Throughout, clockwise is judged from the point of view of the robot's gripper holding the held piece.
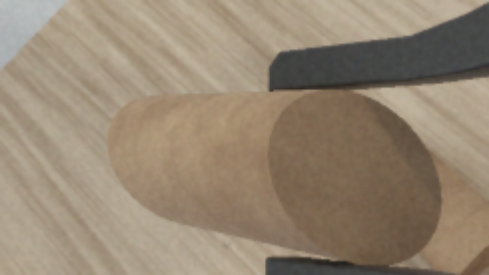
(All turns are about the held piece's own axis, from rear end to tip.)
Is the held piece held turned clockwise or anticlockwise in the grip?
clockwise
